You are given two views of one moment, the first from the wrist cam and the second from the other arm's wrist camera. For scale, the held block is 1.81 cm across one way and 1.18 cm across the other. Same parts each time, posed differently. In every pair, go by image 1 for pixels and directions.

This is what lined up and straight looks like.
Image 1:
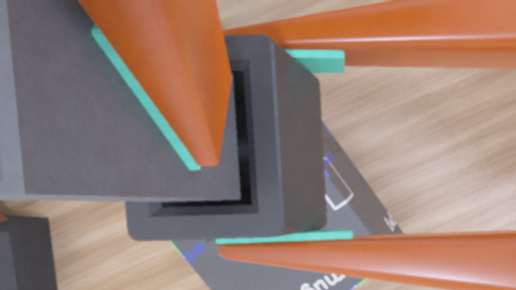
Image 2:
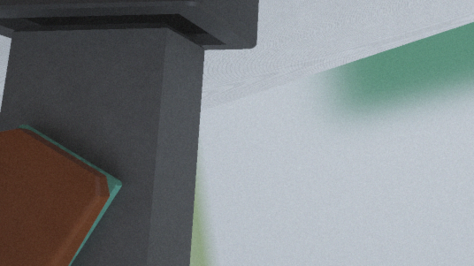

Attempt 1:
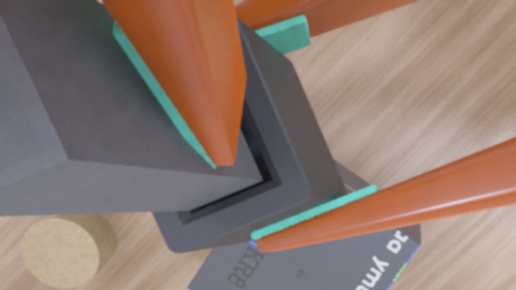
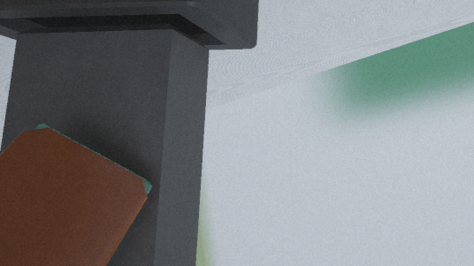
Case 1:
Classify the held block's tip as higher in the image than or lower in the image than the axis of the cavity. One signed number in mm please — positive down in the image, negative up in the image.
0.5

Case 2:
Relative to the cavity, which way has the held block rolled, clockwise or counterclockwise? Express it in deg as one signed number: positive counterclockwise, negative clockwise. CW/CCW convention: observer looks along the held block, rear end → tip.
0

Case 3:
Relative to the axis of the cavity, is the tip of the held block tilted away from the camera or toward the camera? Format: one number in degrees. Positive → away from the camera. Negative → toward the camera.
0

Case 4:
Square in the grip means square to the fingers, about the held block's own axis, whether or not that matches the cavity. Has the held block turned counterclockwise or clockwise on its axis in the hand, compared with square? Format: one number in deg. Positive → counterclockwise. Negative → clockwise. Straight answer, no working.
20

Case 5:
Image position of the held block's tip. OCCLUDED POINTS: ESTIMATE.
(202, 138)

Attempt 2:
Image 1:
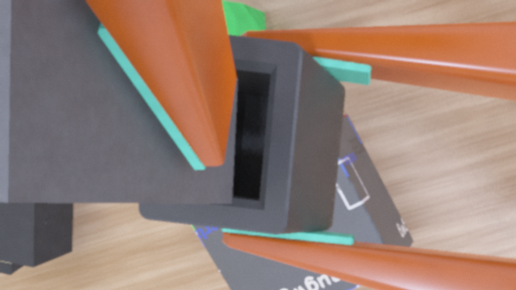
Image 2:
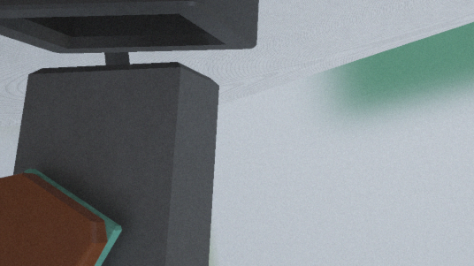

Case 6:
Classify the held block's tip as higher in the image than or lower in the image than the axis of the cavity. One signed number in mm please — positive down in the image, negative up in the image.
2.0

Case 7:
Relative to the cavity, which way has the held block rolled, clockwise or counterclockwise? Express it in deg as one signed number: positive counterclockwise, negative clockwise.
2

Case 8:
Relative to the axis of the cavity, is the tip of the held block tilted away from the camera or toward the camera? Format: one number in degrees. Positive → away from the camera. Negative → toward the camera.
2

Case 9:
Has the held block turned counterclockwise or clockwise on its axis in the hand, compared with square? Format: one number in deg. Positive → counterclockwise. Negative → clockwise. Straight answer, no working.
-6

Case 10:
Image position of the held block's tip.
(196, 138)

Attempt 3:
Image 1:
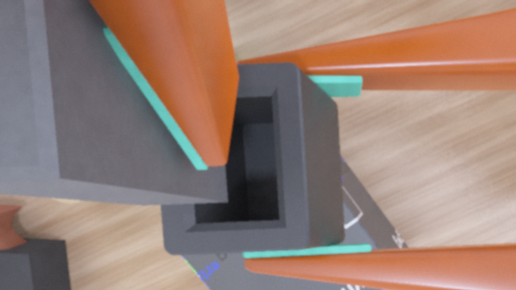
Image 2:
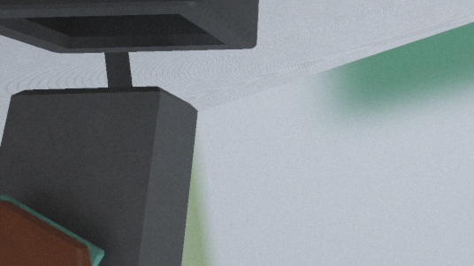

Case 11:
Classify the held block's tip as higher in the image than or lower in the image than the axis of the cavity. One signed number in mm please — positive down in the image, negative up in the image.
-0.6

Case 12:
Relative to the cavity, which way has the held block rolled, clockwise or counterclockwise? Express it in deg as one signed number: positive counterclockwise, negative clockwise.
0

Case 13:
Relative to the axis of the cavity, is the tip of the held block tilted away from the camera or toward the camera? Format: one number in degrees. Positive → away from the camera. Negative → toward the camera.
5

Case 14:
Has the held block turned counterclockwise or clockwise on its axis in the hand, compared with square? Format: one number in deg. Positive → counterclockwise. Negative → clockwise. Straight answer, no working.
1

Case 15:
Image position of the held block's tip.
(183, 142)

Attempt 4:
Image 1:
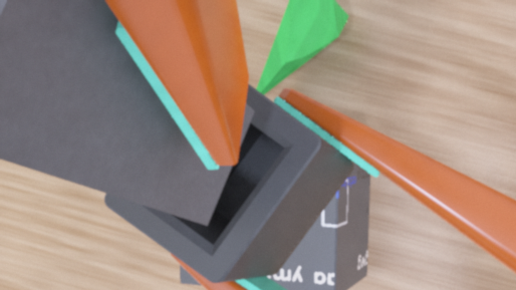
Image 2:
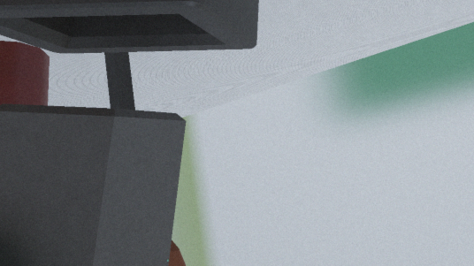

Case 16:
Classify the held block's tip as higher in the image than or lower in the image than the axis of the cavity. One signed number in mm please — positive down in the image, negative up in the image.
-1.6

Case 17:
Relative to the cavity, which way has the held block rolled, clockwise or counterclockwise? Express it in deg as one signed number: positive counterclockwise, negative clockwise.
15

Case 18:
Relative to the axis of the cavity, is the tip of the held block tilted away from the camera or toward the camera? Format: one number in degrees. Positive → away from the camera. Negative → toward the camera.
-2

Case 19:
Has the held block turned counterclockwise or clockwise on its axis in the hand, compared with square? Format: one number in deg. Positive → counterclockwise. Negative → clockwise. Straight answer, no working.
-23

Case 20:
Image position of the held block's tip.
(196, 155)

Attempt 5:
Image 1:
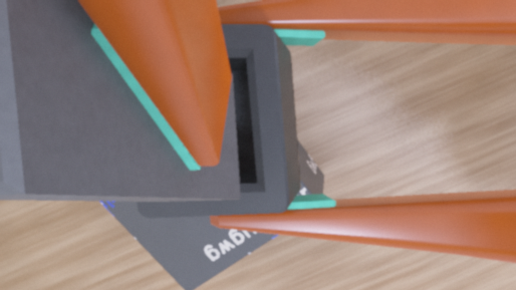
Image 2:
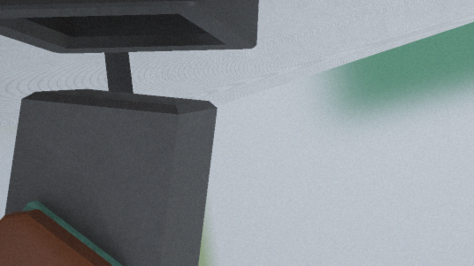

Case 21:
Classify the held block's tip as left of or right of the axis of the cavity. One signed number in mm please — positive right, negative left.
0.3

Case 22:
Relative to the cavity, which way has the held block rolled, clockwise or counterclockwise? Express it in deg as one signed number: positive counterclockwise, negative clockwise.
0

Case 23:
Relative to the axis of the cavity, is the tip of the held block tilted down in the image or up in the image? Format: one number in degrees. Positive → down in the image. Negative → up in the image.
7

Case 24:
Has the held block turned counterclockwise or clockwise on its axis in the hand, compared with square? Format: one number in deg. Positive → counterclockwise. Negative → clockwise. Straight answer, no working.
0

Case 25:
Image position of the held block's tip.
(198, 138)
